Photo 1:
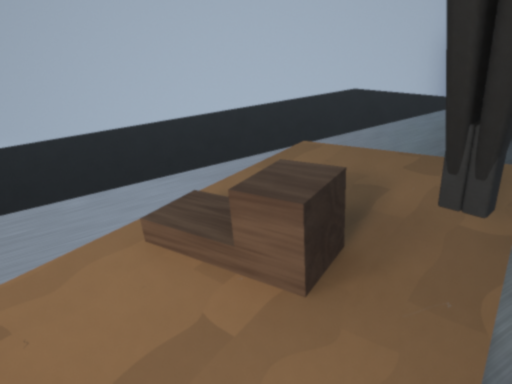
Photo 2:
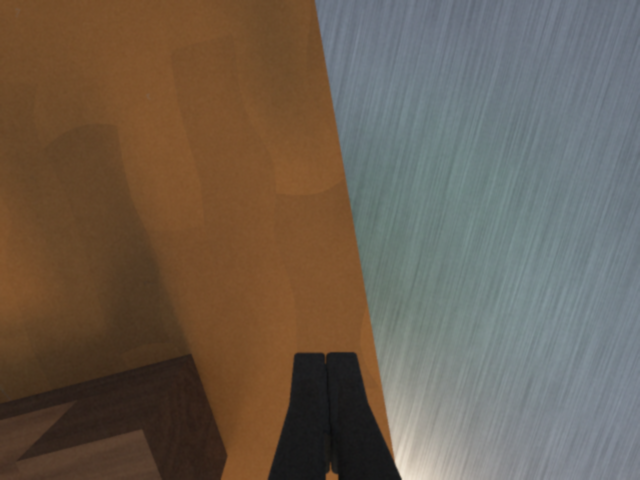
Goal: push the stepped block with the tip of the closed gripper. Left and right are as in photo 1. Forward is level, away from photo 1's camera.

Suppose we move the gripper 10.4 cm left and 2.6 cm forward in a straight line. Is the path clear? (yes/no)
no
